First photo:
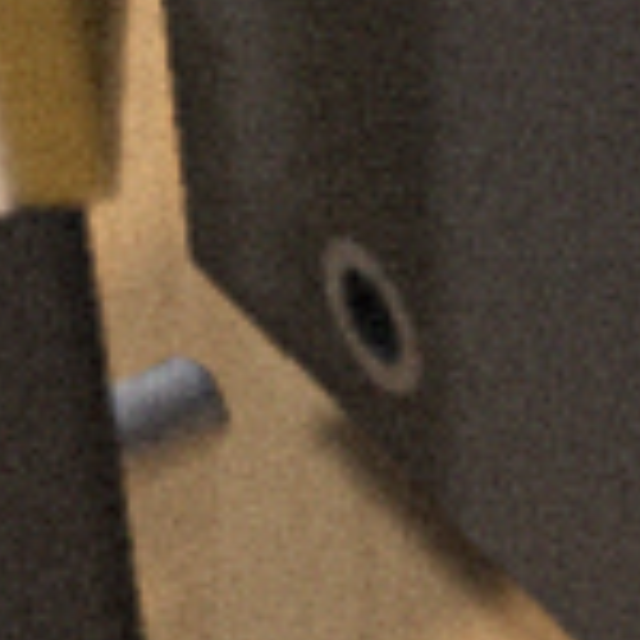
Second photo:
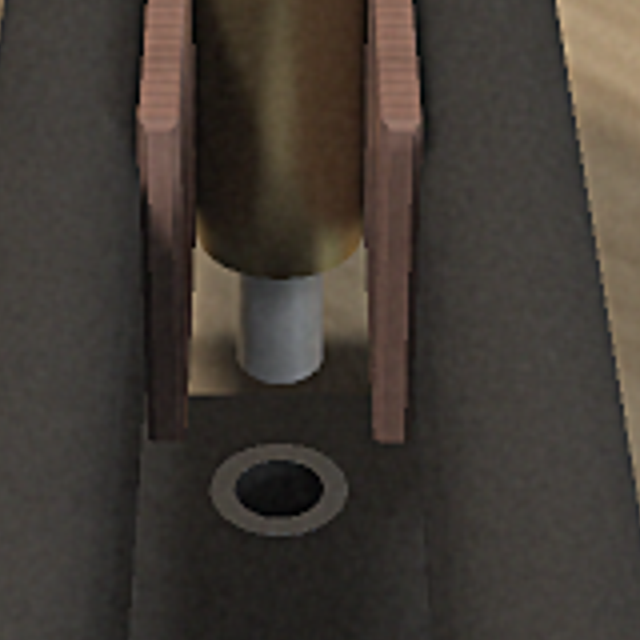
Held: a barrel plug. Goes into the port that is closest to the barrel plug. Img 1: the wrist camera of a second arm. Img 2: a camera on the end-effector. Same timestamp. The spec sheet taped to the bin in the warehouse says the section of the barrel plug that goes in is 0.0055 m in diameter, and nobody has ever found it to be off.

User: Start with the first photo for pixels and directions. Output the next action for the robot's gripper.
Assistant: It's lined up and straight, so guide it straight in.

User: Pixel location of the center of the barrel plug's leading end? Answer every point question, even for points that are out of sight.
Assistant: (210, 395)

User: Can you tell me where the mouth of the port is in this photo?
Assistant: (371, 317)

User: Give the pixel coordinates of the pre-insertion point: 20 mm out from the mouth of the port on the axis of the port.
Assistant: (56, 470)

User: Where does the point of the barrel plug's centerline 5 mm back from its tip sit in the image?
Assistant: (130, 434)

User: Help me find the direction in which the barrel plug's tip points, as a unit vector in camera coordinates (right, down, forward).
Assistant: [0.83, -0.42, 0.37]

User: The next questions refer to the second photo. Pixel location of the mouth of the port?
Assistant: (279, 489)

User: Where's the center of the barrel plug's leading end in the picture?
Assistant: (280, 366)

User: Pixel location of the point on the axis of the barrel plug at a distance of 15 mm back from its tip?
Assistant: (280, 177)

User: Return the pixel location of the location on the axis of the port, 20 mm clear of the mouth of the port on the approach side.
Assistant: (277, 247)

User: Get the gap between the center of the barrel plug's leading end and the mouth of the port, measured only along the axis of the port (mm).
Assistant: 10.4

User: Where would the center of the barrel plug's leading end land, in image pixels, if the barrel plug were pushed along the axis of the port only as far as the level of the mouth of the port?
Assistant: (280, 488)

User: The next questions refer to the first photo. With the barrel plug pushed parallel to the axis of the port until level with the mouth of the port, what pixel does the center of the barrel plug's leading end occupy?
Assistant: (370, 317)

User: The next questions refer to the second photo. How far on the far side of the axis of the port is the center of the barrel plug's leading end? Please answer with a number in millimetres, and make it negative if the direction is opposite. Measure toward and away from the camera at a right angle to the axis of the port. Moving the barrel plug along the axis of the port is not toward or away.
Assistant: +0.1

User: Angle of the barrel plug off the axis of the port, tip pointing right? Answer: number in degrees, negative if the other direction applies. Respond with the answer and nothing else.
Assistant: -0.2
